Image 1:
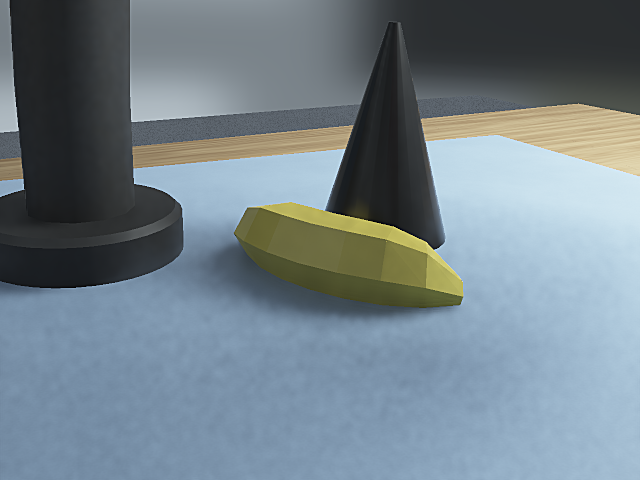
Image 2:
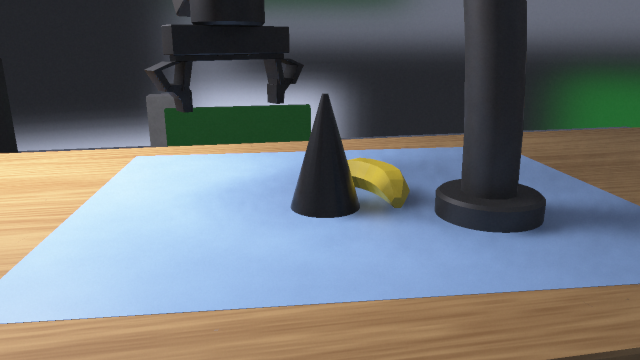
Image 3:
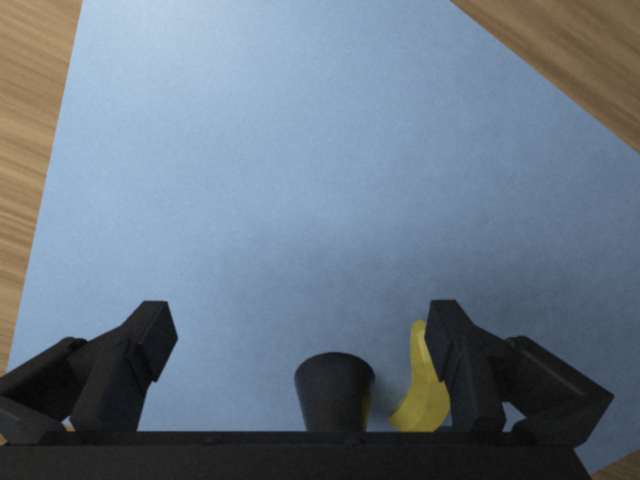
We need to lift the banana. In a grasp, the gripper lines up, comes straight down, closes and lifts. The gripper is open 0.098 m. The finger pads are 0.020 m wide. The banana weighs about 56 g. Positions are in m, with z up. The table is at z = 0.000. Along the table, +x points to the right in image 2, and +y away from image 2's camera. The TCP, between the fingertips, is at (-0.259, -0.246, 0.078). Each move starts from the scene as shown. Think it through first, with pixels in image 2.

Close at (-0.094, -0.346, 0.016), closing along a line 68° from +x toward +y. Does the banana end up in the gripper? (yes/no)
Open fingertips: (388, 206) and (412, 176)
Their height above the table: 0.016 m
Way in: clear.
The fingers overlap it by 0.011 m from their tips.
They only catch its edge, so the first finger pushes it aside.
Answer: no

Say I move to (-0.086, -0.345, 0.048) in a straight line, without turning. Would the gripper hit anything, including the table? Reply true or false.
Path of the gripper's tip: (233, 106) to (412, 154)
Height above the table: 0.078 m to 0.048 m
After 0.136 m, a finger hits the plastic cone at (310, 144).
Answer: true
